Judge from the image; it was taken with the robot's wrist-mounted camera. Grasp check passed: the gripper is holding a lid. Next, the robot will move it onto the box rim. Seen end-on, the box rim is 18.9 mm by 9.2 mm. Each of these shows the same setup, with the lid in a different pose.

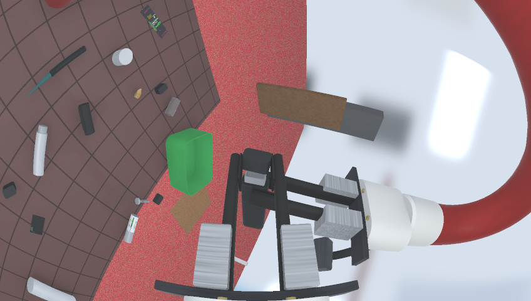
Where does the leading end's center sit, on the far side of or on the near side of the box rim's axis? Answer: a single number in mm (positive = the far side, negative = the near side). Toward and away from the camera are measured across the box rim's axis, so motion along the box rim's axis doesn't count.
0

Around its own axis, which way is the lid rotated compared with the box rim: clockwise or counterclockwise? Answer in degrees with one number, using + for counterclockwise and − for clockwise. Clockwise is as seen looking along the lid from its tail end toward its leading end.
0

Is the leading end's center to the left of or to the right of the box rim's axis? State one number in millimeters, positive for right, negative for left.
0

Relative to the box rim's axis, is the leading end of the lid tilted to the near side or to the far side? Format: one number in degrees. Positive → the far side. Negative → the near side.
-5
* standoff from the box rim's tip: 9 mm

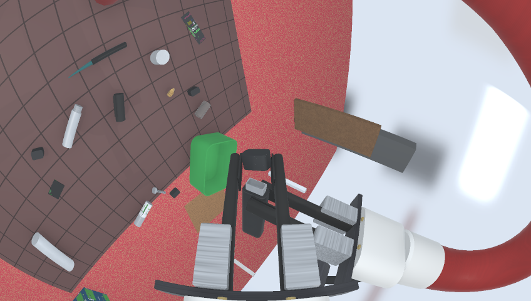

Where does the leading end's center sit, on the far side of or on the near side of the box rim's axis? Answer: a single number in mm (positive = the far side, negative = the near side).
-2

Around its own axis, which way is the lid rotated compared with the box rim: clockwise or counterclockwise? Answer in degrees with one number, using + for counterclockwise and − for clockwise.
0

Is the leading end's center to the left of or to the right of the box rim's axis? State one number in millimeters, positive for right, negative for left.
0

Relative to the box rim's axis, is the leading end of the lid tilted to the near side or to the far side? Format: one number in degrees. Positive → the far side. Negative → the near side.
-16
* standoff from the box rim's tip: 24 mm

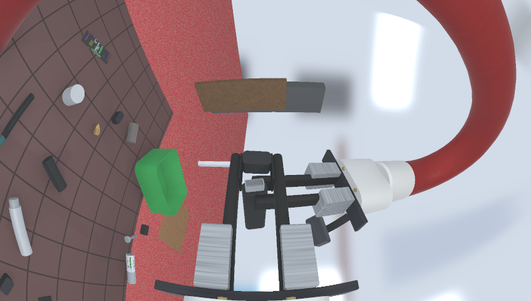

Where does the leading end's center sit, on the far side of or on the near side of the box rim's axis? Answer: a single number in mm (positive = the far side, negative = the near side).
-2

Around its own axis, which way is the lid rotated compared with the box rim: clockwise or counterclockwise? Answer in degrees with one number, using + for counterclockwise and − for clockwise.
-8

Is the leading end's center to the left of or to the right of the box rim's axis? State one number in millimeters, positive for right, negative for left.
1

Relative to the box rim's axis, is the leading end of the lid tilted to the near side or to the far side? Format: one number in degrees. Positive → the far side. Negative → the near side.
7
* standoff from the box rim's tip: 24 mm

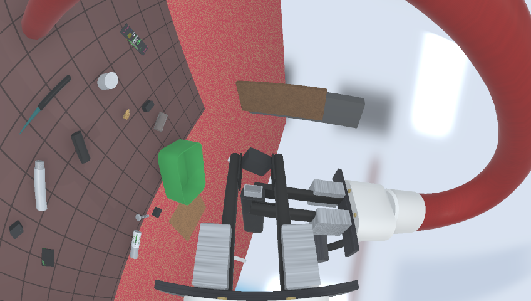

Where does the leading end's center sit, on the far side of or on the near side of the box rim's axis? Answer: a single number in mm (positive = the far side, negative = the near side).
-3

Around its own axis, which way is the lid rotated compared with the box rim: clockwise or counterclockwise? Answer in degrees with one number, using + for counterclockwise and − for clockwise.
5

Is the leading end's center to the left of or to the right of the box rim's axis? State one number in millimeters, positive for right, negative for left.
0

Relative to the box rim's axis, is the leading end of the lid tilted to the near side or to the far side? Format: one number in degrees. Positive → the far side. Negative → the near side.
3
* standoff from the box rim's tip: 35 mm

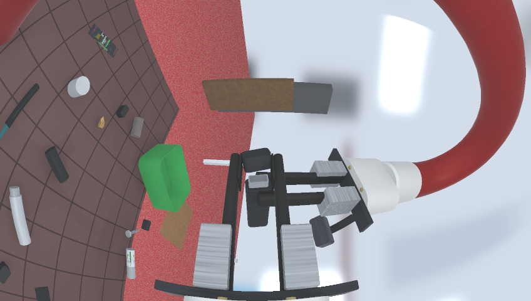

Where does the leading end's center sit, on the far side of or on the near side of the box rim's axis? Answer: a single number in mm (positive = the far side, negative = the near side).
-3

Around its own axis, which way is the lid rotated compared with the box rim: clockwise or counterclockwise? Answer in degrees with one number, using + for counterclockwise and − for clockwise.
8

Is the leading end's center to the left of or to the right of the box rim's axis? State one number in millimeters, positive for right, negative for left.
-1

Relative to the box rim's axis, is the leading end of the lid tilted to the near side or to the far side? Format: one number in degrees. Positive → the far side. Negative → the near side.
-17
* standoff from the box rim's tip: 20 mm

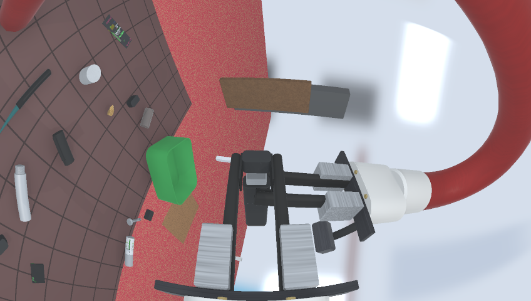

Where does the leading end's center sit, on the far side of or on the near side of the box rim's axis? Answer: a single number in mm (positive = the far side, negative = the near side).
0

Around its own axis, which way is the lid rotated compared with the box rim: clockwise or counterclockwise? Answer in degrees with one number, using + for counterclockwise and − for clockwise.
0

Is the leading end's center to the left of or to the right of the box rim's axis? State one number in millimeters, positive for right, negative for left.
0

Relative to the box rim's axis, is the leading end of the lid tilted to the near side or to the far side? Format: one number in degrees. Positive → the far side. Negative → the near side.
0
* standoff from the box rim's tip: 11 mm

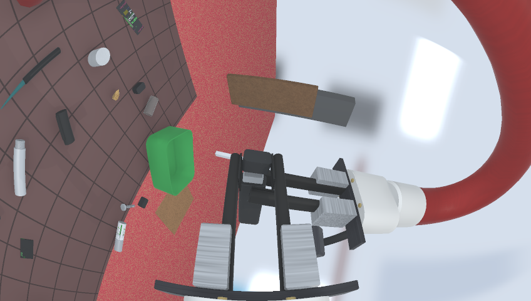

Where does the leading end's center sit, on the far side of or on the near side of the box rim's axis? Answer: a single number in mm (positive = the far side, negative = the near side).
-2

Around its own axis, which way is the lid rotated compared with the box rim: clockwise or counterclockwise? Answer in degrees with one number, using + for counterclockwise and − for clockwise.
4

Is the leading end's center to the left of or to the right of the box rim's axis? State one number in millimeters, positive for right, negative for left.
1

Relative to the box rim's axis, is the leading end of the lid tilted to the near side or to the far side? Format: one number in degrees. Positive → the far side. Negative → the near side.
0
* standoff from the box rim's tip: 11 mm
